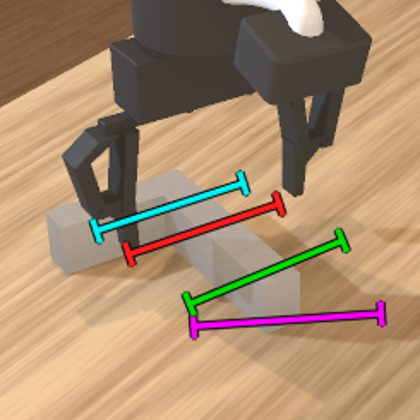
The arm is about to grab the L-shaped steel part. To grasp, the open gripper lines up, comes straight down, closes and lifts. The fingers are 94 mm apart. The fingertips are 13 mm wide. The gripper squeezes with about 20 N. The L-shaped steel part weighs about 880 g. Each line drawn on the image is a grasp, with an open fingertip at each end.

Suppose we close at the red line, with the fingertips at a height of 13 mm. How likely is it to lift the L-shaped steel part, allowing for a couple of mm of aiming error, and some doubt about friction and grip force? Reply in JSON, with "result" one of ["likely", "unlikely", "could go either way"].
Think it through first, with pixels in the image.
Open fingertips: (128, 254) and (279, 204)
Way in: clear.
The fingers overlap it by 16 mm from their tips.
Width at the pads: 20 mm
Once gripped, the pads press on it head-on.
Weight: about 880 g
Center of mass: (181, 239), 14 mm horizontally from the middle of where it's gripped
The pads can hold that.
Answer: {"result": "likely"}
